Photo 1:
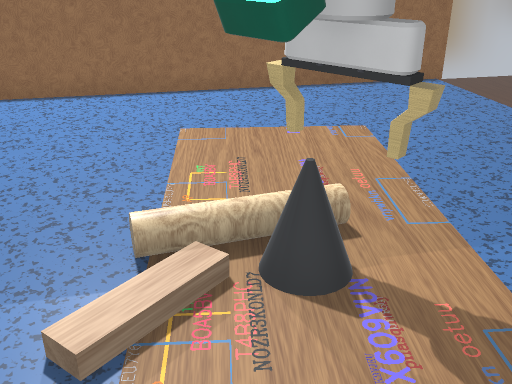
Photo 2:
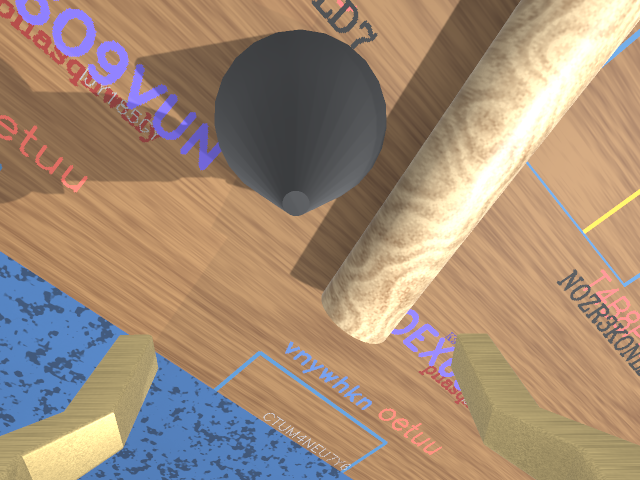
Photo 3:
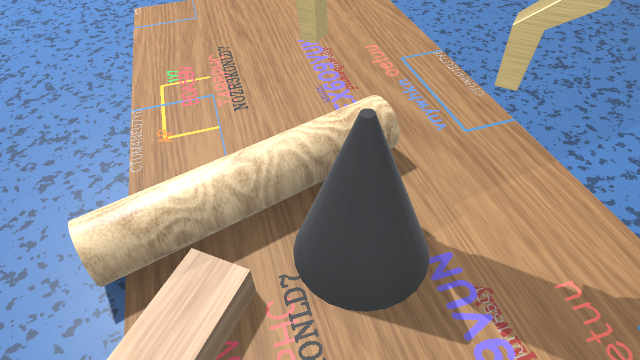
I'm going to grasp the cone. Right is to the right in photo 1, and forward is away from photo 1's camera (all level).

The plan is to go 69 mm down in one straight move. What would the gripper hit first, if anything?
The rod
